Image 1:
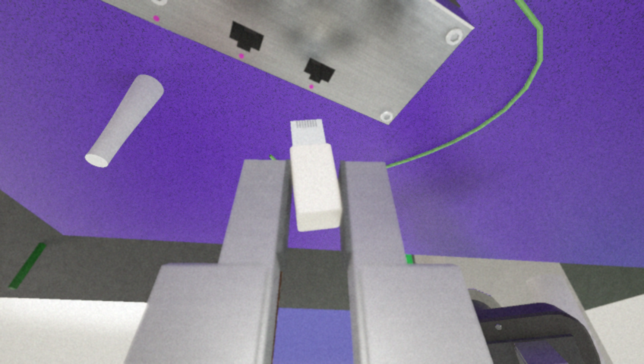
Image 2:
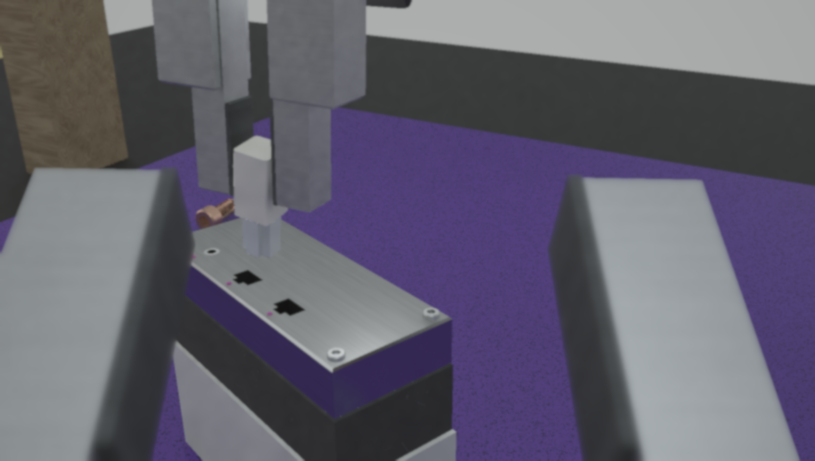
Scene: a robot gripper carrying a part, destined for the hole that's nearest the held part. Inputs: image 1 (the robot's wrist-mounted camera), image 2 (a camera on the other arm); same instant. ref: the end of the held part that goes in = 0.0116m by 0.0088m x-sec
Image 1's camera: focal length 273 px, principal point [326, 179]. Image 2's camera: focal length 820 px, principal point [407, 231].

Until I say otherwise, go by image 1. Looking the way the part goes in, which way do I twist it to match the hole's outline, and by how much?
Clockwise, 24°
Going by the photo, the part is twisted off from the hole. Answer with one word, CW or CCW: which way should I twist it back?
CW
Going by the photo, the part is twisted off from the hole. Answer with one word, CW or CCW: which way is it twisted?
CCW
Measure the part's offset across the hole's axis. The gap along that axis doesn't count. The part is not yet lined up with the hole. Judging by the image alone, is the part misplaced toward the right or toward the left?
Toward the left
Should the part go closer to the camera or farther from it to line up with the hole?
Closer
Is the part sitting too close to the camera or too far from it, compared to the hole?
Too far
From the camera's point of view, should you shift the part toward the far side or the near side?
The near side
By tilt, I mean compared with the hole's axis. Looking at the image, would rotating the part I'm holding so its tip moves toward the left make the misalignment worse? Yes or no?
Yes
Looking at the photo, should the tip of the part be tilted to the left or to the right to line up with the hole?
To the right.
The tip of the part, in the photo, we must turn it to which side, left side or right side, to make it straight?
right
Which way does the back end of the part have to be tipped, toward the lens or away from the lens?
Toward the lens
